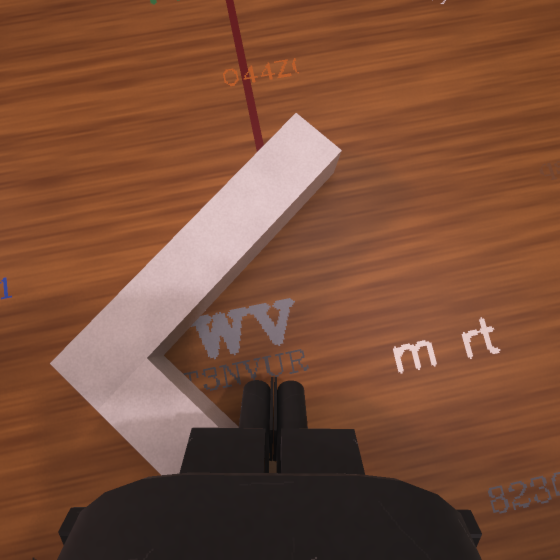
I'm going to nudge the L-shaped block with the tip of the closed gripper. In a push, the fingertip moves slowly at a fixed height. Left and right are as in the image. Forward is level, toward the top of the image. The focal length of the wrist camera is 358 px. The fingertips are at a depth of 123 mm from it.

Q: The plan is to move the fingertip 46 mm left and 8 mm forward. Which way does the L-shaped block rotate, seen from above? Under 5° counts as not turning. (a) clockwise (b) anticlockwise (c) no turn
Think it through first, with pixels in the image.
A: The push goes from (273, 391) to (138, 368).
In the image, it goes mostly left.
The center of mass is at (205, 319).
The push's line passes below the center of mass.
Pushing left, below the center of mass, turns it clockwise.
Answer: a
